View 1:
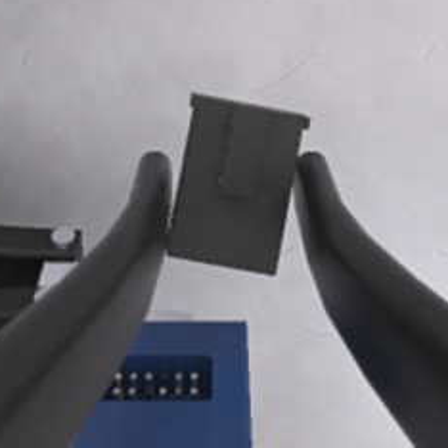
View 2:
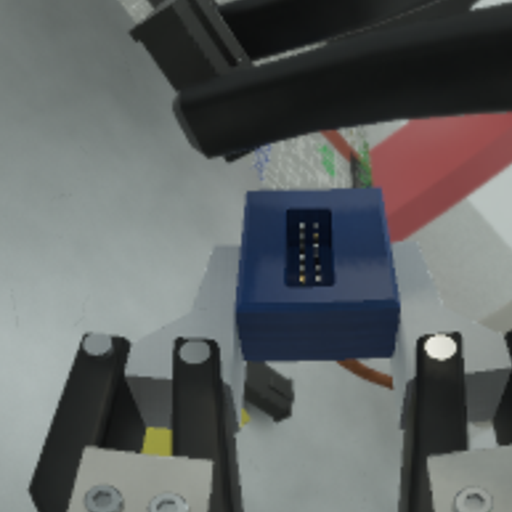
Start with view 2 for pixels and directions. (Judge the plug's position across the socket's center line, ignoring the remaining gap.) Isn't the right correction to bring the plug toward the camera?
Yes

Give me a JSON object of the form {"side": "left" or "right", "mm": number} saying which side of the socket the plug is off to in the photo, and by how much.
{"side": "left", "mm": 8}

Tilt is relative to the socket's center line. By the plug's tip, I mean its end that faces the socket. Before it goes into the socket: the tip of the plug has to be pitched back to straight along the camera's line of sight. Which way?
Away from the lens

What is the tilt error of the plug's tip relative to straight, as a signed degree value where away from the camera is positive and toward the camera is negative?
-15°

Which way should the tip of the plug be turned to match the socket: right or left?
Left

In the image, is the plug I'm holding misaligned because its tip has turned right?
Yes

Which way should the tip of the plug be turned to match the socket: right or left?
Left
